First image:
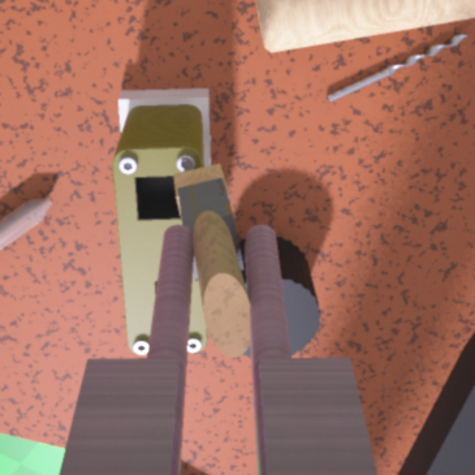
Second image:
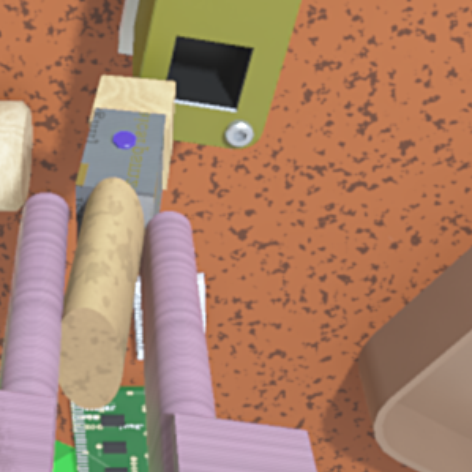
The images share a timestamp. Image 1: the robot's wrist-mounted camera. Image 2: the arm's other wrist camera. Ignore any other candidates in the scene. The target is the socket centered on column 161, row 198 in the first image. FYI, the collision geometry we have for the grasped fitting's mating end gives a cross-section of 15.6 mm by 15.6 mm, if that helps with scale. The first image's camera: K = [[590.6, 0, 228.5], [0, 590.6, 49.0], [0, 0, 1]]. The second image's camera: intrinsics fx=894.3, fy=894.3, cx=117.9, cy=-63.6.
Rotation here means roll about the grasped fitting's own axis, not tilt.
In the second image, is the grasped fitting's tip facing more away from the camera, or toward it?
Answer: Away
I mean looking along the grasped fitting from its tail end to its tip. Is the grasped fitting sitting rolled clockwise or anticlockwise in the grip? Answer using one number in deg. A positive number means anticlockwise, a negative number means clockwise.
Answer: +11
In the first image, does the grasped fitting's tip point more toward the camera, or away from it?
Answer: Away
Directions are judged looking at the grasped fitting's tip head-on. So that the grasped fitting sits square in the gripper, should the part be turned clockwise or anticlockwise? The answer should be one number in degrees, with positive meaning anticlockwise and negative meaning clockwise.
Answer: +11
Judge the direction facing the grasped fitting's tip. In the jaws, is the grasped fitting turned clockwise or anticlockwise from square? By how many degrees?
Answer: Clockwise, 11°
